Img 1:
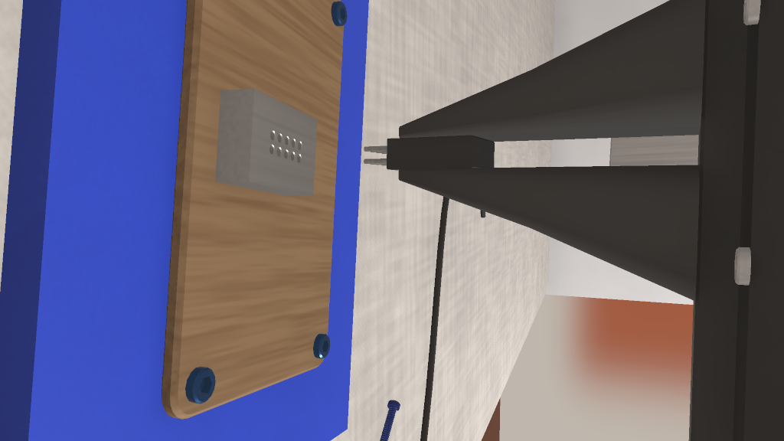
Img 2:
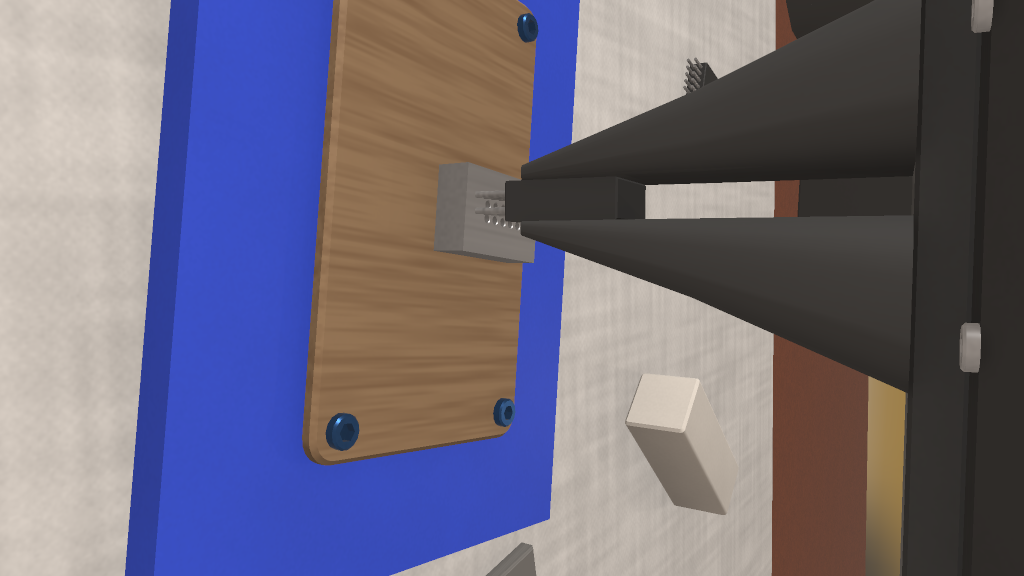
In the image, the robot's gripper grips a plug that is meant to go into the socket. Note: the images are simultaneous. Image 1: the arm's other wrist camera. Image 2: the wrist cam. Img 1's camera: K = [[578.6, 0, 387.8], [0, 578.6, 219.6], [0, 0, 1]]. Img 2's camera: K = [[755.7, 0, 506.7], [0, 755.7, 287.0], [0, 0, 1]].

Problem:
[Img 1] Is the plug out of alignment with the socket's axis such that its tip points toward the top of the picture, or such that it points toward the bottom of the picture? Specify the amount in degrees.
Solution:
1° down
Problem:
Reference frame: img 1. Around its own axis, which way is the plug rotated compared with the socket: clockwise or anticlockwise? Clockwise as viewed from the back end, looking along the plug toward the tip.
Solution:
anticlockwise
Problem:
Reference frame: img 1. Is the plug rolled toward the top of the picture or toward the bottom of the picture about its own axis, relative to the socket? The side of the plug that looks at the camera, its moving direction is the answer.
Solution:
down
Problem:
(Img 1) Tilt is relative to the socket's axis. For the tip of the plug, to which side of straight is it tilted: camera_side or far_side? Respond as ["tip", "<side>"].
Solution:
["tip", "far_side"]
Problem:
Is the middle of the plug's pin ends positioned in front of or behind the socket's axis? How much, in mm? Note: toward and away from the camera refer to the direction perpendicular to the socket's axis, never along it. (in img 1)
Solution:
19 mm behind
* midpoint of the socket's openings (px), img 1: (286, 147)
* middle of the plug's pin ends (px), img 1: (376, 156)
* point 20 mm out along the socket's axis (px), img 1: (386, 145)
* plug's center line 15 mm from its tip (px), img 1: (442, 155)
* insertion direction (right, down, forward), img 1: [-0.94, -0.03, 0.34]
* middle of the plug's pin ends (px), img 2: (491, 204)
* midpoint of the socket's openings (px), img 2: (503, 215)
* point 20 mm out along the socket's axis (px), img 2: (596, 212)
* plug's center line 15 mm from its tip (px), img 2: (577, 202)
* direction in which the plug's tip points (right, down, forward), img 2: [-0.89, -0.03, 0.46]
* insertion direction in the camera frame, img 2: [-0.82, -0.03, 0.57]
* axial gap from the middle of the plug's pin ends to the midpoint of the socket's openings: 11 mm
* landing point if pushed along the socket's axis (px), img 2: (440, 206)
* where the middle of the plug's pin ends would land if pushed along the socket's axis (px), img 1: (330, 157)
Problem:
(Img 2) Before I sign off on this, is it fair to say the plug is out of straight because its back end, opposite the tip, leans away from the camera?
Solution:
Yes
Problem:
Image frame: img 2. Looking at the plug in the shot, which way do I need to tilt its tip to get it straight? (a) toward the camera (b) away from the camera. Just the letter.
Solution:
b
